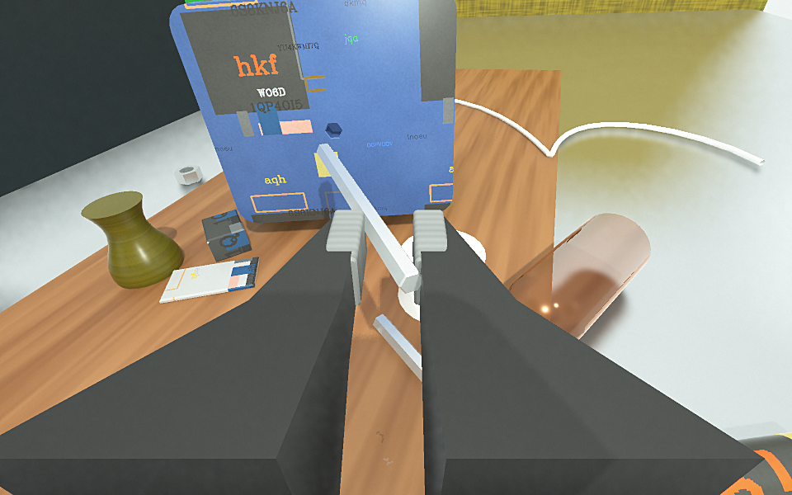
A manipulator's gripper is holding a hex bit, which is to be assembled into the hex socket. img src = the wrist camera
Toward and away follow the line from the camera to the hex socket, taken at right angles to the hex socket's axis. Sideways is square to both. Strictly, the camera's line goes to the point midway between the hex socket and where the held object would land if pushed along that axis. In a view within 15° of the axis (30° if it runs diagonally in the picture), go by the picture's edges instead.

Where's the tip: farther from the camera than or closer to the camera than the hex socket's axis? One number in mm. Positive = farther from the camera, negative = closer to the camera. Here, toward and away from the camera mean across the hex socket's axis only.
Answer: 1.7

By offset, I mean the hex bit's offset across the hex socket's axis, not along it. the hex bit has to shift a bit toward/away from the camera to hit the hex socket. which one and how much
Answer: toward, 1.7 mm

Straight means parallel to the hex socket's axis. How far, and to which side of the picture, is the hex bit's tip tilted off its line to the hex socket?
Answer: 19° to the left

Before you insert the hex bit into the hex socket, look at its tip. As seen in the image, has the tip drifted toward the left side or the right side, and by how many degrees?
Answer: The left side, 19 degrees

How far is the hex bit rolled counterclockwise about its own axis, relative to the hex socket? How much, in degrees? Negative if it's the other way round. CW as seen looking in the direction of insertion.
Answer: -3

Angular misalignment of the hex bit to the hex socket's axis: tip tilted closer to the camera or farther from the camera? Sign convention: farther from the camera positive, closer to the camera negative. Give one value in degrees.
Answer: 11

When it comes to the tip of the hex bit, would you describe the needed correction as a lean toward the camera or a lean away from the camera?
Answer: Toward
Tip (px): [324, 150]
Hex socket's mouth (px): [333, 130]
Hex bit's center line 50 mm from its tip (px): [368, 217]
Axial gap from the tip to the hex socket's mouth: 16.0 mm
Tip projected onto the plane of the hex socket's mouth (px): [330, 133]
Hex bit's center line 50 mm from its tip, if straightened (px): [293, 231]
